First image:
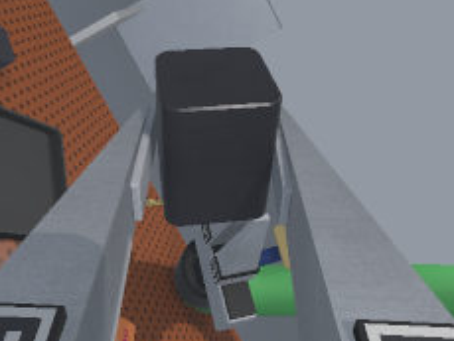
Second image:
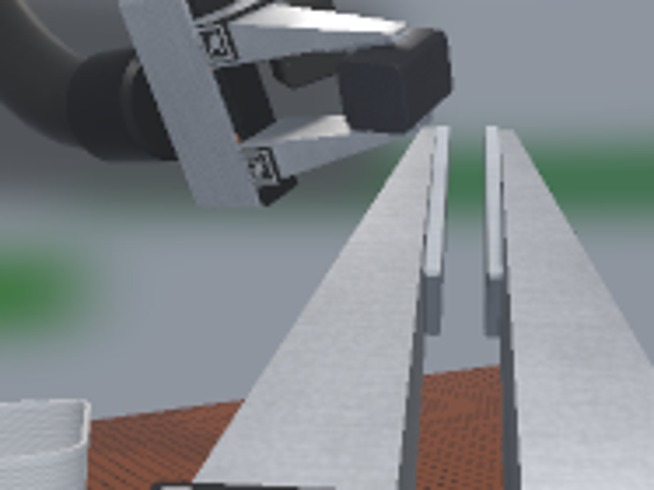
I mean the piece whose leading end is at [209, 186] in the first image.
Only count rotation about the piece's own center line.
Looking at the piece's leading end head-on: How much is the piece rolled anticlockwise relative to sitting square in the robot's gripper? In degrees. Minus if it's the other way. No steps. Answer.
-10
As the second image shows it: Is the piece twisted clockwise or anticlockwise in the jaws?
clockwise
